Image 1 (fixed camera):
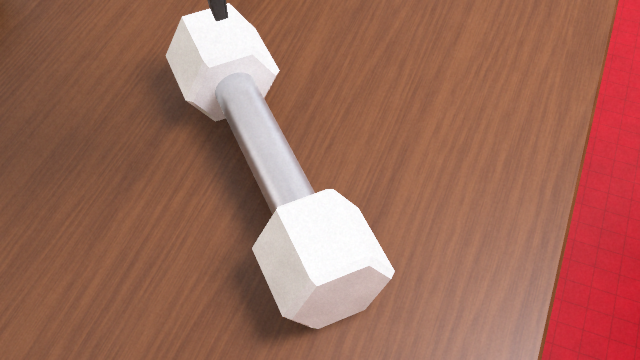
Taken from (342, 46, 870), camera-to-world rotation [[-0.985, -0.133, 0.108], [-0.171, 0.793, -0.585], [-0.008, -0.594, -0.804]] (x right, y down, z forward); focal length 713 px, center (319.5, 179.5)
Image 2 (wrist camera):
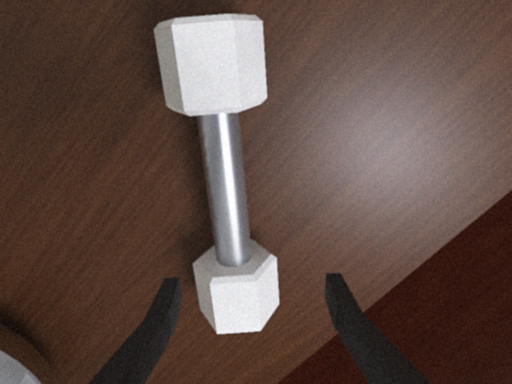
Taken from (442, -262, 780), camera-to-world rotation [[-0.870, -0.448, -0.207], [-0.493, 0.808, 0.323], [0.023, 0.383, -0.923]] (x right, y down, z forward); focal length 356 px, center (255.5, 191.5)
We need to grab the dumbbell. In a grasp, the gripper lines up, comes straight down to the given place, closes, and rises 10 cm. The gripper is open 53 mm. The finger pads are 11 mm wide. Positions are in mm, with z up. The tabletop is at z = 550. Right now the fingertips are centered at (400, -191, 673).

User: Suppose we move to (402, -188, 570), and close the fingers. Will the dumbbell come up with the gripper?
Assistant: Yes
